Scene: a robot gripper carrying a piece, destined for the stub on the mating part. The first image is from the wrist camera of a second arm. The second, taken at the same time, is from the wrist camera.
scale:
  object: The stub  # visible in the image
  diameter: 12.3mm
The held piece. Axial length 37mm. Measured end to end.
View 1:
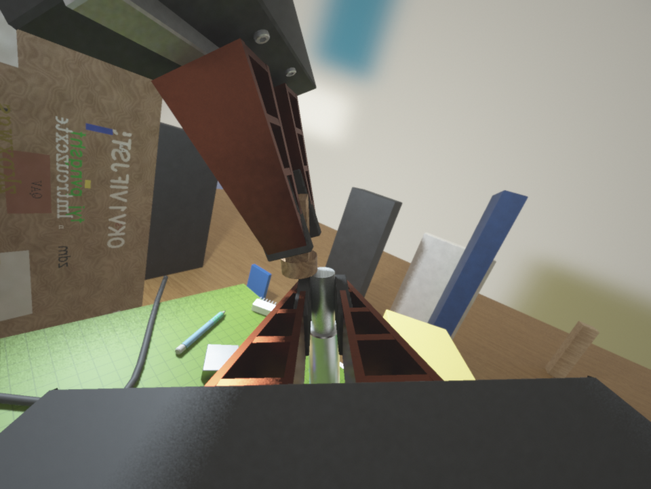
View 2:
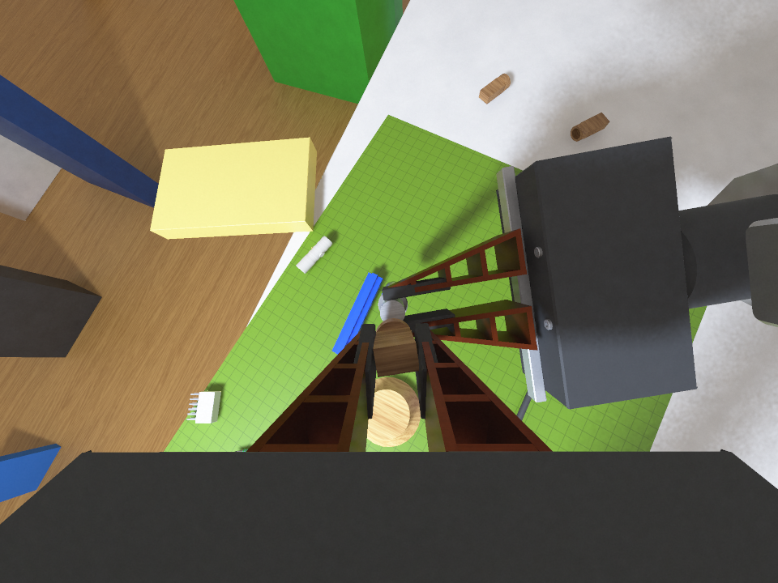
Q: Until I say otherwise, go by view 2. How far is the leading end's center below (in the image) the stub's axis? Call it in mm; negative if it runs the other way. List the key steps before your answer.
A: Leading end at [393, 336], stub at [392, 313]
Gap along the axis ≈ 0.5 mm
Pushed straight on, it lands at [393, 336]
Its miss has a component of 23.3 px toward the bottom of the picture
Scale that way ≈ 2.03 px/mm
Offset = 23.3 / 2.03 = 11.5 mm
So: 11.5
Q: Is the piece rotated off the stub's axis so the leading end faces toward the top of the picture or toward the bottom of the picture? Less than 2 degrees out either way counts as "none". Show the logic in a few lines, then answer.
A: Leading end at [393, 336]
30 mm back along its center line: [395, 354]
If it were straight, that would be at [393, 354]
The difference has a component of 0.1 px toward the top of the picture
At about 2.55 px/mm, that's 0.1 / 2.55 = 0.0 mm
Its tail end leans asin(0.0 / 30) = 0° that way
So: none
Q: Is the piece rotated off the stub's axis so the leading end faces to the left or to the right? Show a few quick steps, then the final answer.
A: Leading end at [393, 336]
30 mm back along its center line: [395, 354]
If it were straight, that would be at [393, 354]
The difference has a component of 2.8 px to the right
At about 2.6 px/mm, that's 2.8 / 2.6 = 1.1 mm
Its tail end leans asin(1.1 / 30) = 2° that way, so its leading end points to the left
So: Left
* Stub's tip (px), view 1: [322, 272]
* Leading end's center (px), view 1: [299, 270]
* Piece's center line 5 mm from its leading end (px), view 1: [299, 261]
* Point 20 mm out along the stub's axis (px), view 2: [392, 320]
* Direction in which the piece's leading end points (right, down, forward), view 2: [-0.01, -0.07, 1.00]
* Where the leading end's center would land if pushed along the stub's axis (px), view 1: [299, 271]
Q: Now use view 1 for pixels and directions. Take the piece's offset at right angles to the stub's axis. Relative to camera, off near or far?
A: Far
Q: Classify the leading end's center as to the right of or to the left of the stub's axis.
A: Left
